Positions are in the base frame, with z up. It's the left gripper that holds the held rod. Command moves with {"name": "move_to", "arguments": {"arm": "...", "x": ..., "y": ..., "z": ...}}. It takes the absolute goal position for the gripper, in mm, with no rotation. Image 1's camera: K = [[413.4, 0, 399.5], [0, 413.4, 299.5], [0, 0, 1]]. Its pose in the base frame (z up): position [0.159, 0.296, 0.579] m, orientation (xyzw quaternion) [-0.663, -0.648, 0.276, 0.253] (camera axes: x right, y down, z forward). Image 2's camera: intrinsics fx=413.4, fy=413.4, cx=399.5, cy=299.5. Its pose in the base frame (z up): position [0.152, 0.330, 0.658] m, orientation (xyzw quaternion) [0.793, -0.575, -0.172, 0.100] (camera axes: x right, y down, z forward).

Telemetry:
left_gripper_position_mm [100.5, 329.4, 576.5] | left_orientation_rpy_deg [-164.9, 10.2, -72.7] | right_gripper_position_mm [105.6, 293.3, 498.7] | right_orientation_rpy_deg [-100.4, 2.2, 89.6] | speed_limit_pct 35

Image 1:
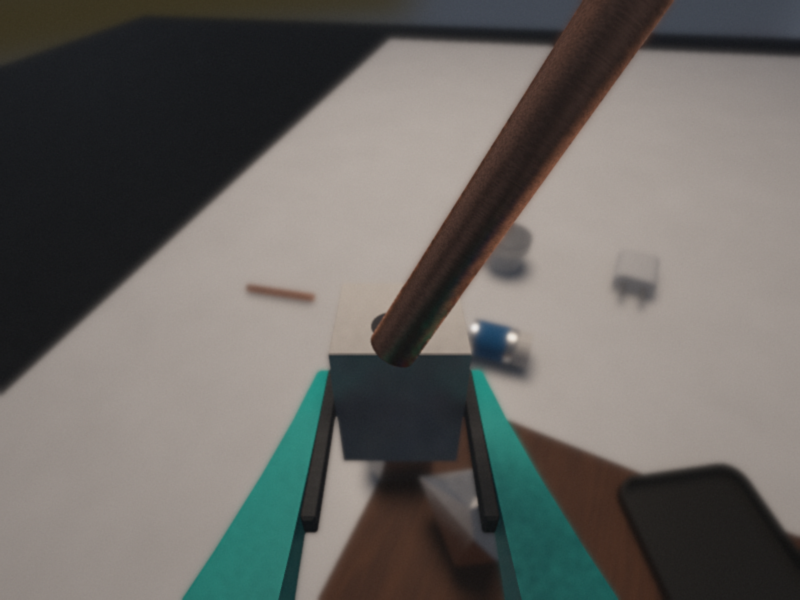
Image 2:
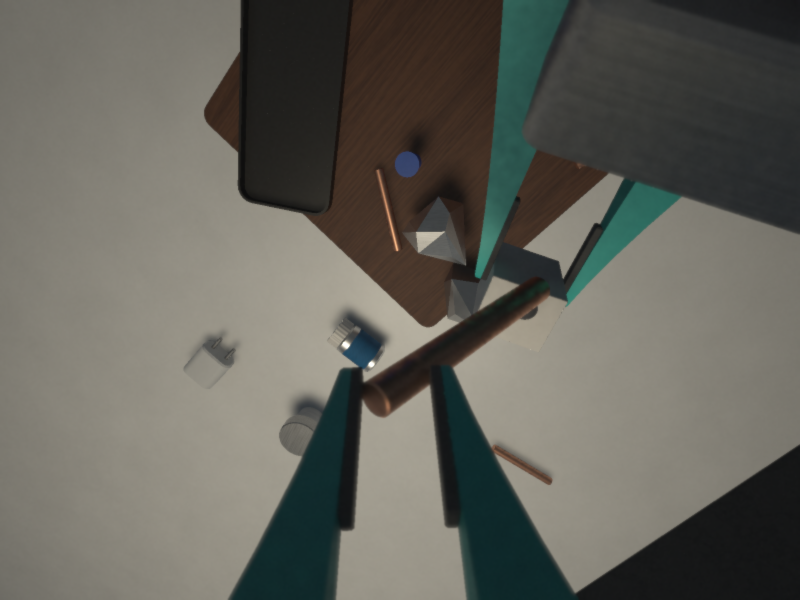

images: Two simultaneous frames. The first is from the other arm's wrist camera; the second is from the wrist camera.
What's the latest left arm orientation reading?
[-164.9, 10.2, -72.7]
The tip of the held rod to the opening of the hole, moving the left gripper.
{"name": "move_to", "arguments": {"arm": "left", "x": 90.5, "y": 329.5, "z": 571.6}}
